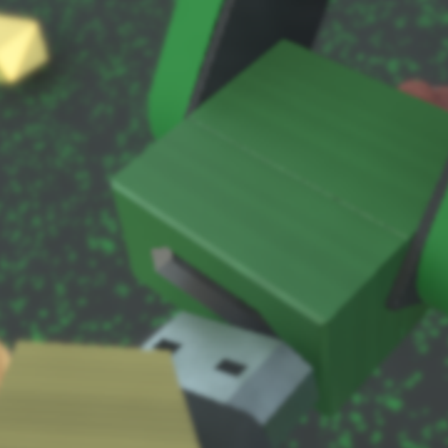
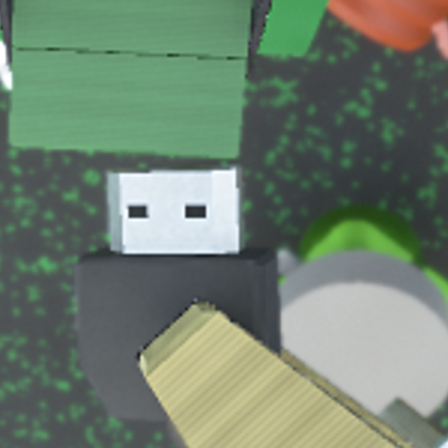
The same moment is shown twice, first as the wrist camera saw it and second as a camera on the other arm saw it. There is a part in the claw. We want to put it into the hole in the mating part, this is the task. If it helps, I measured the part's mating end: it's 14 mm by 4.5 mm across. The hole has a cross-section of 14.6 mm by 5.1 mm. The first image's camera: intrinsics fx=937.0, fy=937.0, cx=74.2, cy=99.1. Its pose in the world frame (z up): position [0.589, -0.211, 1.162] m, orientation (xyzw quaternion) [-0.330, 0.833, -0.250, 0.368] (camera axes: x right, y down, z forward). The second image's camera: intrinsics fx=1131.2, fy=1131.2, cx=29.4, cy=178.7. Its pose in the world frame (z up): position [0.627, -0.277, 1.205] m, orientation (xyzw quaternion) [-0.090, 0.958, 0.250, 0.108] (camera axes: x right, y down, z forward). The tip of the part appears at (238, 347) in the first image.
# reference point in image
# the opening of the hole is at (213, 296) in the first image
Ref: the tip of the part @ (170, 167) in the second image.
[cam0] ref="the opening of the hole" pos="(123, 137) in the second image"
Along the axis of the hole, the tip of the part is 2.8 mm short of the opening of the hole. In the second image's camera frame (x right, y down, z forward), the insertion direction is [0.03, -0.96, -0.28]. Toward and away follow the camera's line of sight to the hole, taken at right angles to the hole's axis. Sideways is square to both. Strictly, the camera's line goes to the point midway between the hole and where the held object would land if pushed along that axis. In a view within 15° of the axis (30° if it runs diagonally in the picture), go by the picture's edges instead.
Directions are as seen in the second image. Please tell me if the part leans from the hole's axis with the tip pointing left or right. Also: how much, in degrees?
Left, 6°
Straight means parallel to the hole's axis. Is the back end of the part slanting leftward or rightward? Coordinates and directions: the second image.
It slants rightward.
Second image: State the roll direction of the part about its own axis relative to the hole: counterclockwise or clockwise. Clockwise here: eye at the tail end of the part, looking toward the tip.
Counterclockwise
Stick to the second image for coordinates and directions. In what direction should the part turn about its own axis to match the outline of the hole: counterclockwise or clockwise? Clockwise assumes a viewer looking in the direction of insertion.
Clockwise
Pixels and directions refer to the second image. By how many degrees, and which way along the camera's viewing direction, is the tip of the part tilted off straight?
11° away from the camera
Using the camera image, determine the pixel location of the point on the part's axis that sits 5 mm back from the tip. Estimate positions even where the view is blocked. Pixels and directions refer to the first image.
(199, 386)
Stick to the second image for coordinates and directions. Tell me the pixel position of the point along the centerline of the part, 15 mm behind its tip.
(177, 308)
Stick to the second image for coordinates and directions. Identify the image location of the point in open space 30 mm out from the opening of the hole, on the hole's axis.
(108, 396)
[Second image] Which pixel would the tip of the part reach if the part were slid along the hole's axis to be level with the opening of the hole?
(172, 142)
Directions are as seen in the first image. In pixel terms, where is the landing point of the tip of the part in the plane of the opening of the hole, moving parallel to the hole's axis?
(261, 324)
